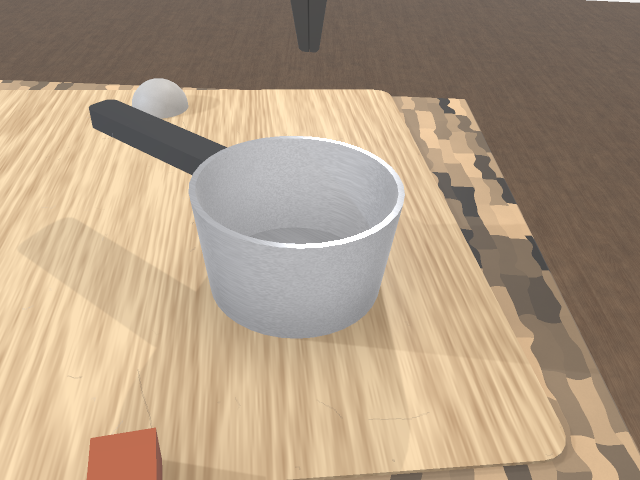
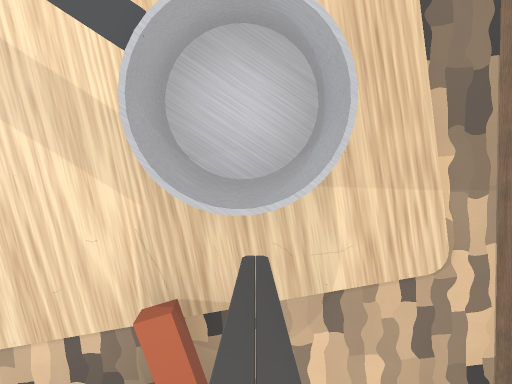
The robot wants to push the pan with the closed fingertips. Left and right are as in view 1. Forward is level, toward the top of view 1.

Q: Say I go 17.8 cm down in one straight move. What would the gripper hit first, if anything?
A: The pan
